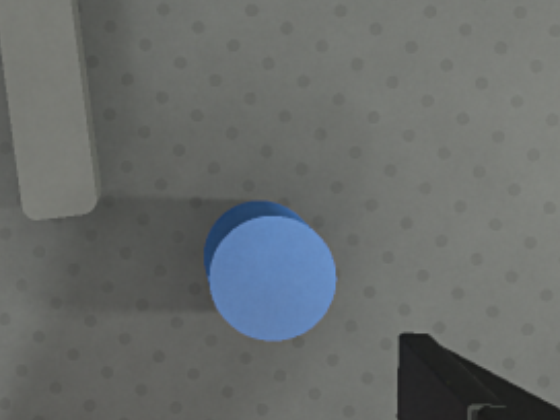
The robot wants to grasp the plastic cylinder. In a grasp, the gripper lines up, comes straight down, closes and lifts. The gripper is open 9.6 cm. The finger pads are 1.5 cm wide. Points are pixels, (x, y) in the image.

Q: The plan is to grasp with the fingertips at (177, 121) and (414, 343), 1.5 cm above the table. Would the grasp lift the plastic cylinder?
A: Yes.
